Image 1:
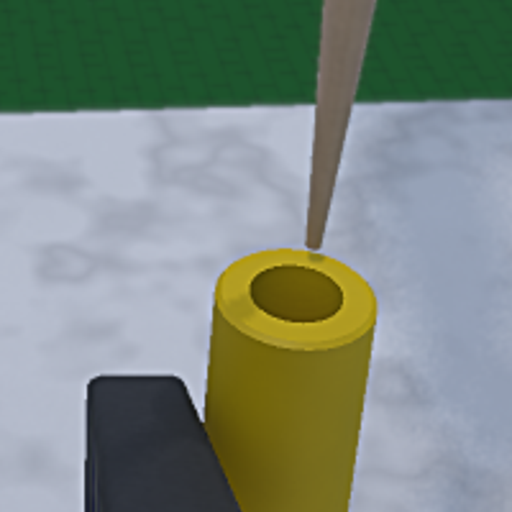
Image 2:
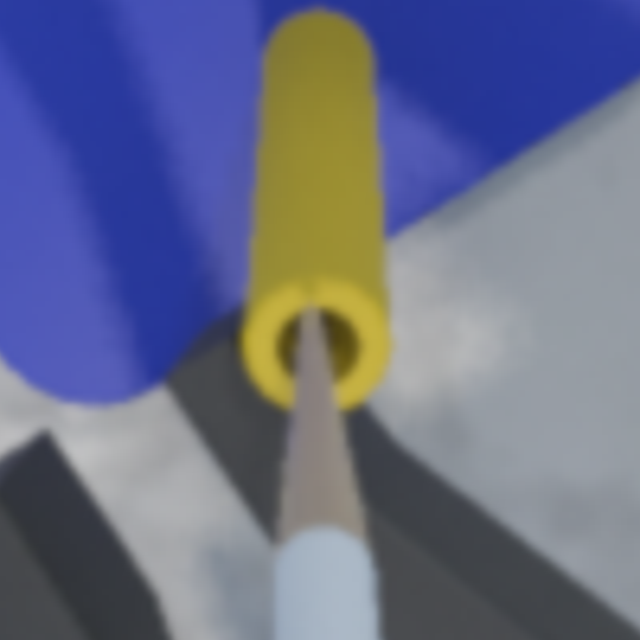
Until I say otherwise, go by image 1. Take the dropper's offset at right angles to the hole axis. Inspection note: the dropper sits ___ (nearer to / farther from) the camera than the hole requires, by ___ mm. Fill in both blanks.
Farther from, 3.5 mm
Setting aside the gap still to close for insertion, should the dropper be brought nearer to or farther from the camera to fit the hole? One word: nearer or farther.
nearer
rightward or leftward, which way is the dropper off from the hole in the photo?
rightward
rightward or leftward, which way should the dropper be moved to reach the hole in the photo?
leftward
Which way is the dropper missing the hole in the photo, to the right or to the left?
It's missing it to the right.
